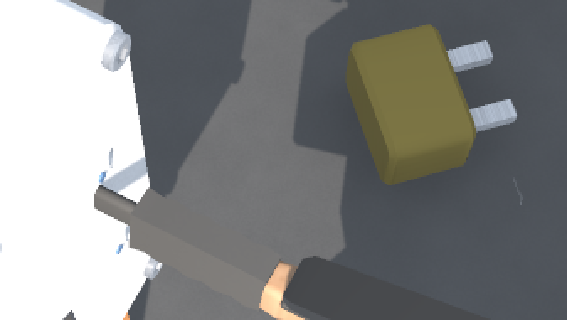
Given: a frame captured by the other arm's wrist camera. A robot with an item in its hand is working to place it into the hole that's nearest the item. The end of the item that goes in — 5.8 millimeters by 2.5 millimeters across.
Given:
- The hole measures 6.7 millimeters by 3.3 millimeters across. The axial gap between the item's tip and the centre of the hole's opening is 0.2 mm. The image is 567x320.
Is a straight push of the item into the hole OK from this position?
Not yet. Roll the item 10.1 degrees counterclockwise, as seen from its back end. Move the item 7.5 mm up in the image and 0.9 mm toward the camera. Then push it straight in.

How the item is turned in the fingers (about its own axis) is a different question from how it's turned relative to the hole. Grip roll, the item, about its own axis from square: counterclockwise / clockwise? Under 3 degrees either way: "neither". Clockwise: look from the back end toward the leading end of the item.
Clockwise

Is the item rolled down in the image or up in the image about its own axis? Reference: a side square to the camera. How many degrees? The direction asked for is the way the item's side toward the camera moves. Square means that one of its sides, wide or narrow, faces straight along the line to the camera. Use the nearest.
Up, 29.0 degrees
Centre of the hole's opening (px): (114, 155)
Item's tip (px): (97, 196)
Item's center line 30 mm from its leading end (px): (253, 275)
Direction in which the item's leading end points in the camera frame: [-0.89, -0.45, 0.10]
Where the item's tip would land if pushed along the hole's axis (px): (96, 196)
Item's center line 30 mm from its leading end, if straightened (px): (253, 274)
